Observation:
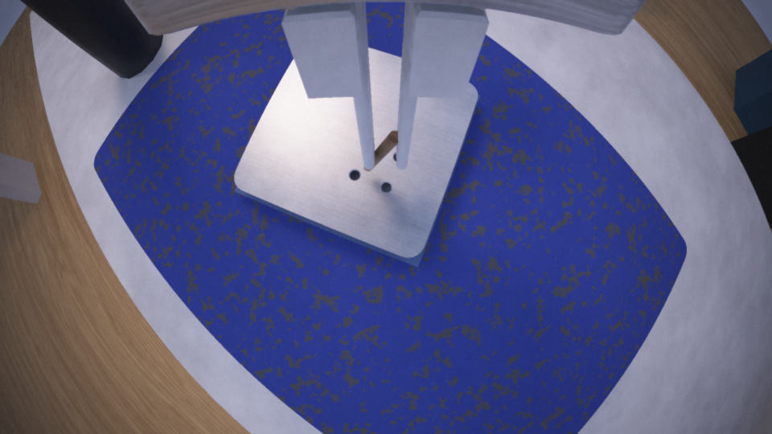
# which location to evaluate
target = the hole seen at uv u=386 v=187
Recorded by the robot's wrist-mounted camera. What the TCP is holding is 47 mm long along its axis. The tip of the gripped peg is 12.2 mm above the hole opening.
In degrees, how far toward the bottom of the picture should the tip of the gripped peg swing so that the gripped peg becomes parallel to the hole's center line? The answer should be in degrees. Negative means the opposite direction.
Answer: 0
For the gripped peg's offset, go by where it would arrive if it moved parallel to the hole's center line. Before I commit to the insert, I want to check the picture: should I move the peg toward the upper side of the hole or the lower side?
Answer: Move it toward the lower side in the picture.
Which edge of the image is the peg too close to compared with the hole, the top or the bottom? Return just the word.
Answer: top
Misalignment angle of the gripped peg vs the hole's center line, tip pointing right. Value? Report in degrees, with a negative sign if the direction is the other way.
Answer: -16
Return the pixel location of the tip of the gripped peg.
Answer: [368, 166]
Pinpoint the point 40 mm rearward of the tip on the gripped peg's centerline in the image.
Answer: [390, 142]
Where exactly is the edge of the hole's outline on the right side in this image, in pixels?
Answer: [391, 187]
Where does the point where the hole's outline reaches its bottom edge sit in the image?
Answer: [386, 192]
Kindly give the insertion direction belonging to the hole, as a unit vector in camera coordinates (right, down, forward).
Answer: [0.00, 0.11, 0.99]
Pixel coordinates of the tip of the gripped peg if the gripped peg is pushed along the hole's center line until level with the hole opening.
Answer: [369, 172]
